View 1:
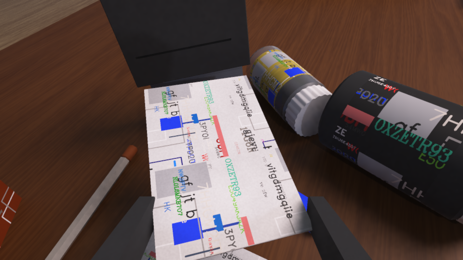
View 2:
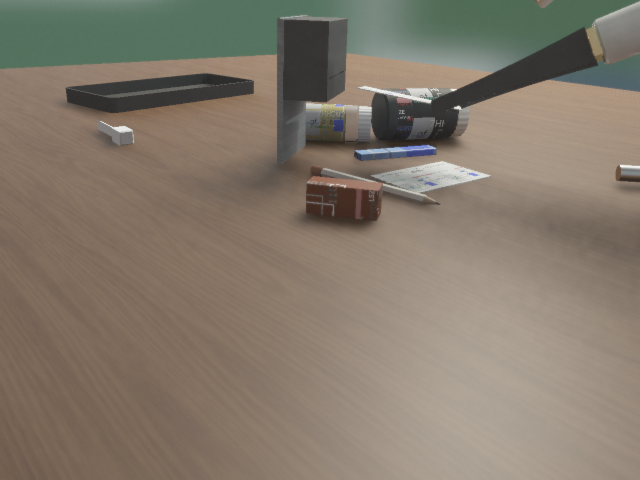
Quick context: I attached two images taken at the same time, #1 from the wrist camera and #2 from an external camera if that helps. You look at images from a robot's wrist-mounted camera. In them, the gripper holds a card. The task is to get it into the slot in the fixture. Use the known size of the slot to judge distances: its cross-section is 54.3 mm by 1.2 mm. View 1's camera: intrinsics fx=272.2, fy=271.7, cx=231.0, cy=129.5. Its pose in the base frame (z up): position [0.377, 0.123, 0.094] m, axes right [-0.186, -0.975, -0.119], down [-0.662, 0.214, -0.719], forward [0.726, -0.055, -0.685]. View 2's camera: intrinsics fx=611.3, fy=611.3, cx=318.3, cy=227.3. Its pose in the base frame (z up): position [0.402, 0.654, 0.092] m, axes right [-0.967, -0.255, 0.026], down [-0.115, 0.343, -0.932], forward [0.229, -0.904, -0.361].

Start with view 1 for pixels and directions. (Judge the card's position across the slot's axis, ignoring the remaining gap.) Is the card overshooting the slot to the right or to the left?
right
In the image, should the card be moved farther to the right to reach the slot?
No
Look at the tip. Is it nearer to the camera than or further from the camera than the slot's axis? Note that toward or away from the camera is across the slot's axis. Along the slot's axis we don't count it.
Further
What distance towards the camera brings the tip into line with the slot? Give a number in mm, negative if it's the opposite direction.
9.4
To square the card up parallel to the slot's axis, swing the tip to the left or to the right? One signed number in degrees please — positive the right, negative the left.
3
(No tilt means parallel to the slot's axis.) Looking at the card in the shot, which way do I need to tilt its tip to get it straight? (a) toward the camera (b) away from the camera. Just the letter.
b
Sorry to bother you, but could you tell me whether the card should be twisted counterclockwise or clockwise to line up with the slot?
Counterclockwise
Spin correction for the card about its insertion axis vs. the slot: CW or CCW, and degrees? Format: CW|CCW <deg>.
CCW 7
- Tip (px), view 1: (196,82)
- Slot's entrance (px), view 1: (183,48)
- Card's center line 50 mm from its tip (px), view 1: (216,160)
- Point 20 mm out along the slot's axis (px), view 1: (186,66)
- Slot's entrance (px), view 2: (336,74)
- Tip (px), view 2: (361,87)
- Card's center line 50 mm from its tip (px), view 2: (418,99)
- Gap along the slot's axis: 21.5 mm
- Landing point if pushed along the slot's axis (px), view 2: (337,85)
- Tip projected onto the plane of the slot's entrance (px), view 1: (193,62)
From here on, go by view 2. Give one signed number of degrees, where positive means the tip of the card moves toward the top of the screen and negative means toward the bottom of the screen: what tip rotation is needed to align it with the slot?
-8
